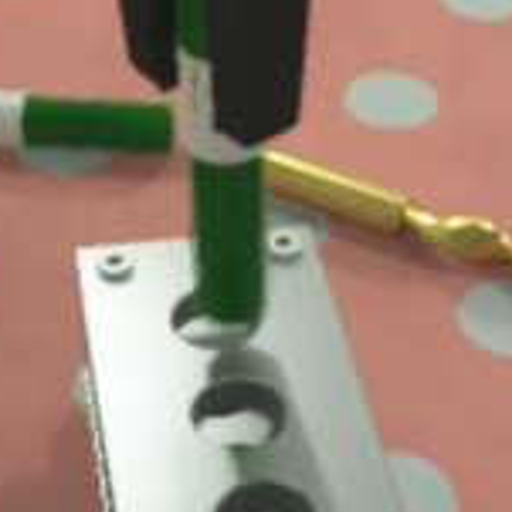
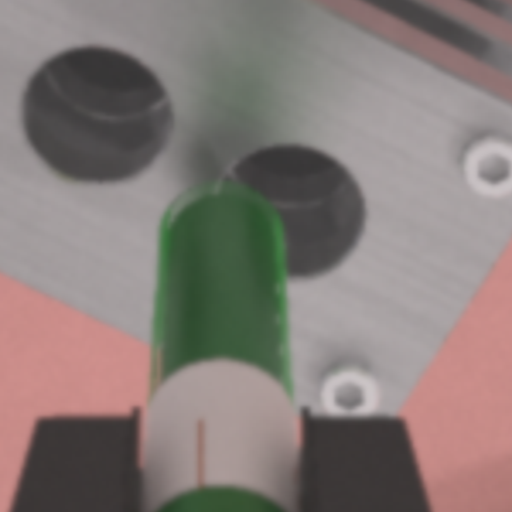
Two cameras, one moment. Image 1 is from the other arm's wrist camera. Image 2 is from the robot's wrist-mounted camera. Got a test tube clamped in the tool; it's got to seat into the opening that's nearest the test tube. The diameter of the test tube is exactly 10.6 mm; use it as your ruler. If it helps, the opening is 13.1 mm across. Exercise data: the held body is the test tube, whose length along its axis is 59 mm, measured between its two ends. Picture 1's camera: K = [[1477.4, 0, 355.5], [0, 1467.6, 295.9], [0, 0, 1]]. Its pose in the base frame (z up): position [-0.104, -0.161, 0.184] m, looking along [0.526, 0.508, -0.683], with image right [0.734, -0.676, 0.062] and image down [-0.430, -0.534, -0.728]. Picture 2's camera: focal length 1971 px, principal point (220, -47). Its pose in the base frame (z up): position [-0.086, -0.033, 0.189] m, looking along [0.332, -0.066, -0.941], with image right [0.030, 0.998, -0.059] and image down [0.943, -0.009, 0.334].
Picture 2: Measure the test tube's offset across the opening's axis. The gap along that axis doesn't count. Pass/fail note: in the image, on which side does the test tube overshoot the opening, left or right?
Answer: Left
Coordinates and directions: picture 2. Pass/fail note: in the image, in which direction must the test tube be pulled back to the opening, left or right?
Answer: Right
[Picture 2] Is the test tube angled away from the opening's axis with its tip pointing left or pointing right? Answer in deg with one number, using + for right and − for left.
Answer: -3
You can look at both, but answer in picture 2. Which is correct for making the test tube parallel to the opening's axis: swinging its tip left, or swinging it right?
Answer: right
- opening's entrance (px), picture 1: (215, 317)
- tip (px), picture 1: (232, 310)
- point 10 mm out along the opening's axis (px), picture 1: (215, 266)
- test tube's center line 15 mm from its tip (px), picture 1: (229, 227)
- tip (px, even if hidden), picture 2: (220, 232)
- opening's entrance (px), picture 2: (288, 213)
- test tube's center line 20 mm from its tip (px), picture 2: (220, 356)
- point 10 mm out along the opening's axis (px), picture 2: (285, 268)
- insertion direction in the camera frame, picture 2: [0.06, -0.33, 0.94]
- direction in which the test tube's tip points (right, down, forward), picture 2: [0.00, -0.34, 0.94]
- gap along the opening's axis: 6.3 mm
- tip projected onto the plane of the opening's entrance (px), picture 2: (224, 198)
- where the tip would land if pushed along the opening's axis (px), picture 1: (232, 342)
